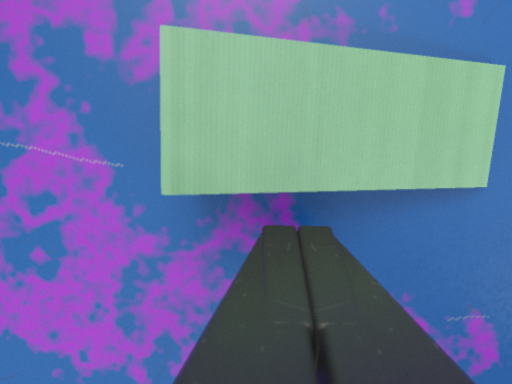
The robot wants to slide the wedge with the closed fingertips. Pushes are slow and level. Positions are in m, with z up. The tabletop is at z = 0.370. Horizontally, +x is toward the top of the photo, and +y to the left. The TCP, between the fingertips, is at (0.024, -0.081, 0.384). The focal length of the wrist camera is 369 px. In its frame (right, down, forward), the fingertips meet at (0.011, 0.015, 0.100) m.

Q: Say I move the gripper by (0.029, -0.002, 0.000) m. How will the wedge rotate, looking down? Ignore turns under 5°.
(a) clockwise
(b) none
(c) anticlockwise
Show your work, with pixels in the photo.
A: The push goes from (295, 247) to (304, 137).
In the photo, it goes mostly up.
The center of mass is at (302, 120).
The push's line passes through the center of mass.
Pushing up, through the center of mass, slides it with almost no turn.
Answer: b
